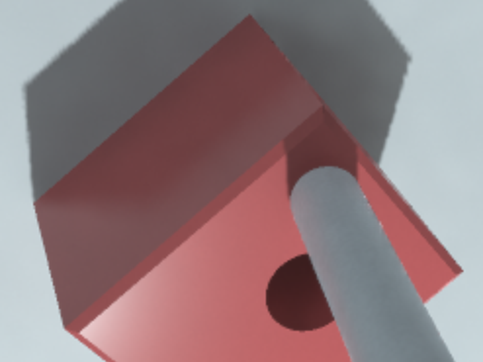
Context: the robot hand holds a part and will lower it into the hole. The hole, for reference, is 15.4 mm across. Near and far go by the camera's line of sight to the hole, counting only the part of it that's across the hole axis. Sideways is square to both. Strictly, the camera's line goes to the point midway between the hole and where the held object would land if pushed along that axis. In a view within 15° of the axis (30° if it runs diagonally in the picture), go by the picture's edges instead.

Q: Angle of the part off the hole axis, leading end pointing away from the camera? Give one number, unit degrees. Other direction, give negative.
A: 4

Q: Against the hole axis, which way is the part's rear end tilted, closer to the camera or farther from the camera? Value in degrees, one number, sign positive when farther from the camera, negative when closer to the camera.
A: -4

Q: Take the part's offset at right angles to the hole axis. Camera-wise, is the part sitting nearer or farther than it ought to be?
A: nearer

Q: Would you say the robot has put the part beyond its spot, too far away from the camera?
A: No

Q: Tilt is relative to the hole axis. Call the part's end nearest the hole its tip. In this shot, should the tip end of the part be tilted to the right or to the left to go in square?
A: It should be tilted to the left.

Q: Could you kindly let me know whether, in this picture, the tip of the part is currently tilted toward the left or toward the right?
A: The tip is tilted toward the right.

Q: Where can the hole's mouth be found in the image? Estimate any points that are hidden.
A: (309, 292)

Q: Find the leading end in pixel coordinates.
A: (325, 198)

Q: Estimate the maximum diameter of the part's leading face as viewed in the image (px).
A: 66

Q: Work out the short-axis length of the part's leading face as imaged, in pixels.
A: 60

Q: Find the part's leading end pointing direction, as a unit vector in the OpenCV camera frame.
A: [-0.29, -0.52, 0.80]

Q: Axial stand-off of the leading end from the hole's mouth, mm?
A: 1.9 mm

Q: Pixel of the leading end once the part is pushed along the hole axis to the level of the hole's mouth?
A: (322, 193)
